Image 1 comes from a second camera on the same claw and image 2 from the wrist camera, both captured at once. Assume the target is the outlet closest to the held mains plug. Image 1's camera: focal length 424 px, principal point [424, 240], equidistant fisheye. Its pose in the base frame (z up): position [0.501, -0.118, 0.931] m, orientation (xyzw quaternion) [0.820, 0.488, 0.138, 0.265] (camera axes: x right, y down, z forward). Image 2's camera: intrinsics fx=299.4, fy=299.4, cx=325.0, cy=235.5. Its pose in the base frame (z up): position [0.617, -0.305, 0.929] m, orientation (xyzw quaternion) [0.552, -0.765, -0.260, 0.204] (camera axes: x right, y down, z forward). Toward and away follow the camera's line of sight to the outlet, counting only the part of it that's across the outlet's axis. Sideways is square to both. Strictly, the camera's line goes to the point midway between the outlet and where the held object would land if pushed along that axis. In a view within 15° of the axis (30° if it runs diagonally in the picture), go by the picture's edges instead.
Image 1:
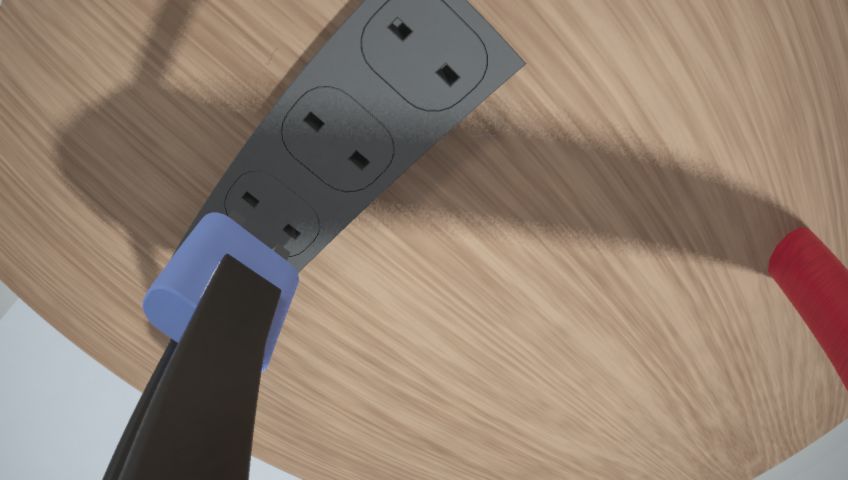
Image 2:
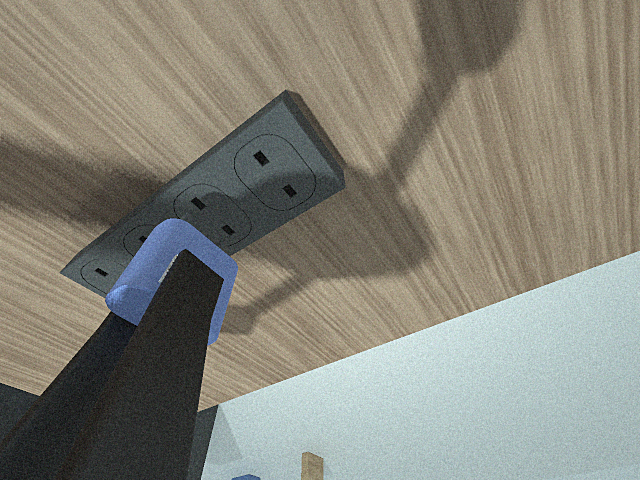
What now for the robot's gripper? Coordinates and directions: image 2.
It's lined up and straight, so slide it straight in.

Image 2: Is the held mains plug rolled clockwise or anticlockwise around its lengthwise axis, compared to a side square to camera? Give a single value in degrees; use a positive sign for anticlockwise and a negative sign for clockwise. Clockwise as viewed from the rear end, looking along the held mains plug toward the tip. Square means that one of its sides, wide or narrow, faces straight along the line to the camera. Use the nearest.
-24
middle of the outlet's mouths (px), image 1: [270, 216]
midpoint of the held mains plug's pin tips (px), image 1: [260, 233]
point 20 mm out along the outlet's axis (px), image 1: [254, 244]
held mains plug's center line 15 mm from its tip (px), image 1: [246, 256]
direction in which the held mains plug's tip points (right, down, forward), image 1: [0.02, -0.56, 0.83]
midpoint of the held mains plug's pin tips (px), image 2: [207, 232]
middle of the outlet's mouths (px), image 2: [213, 217]
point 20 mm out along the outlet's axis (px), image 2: [203, 240]
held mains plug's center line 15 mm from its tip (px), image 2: [198, 251]
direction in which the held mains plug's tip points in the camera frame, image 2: [-0.02, -0.63, 0.78]
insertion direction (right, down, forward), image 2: [-0.02, -0.62, 0.78]
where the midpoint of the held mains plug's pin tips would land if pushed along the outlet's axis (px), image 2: [213, 217]
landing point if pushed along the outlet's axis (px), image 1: [270, 216]

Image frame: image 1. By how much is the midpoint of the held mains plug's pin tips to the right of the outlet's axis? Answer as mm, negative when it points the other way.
-0.1
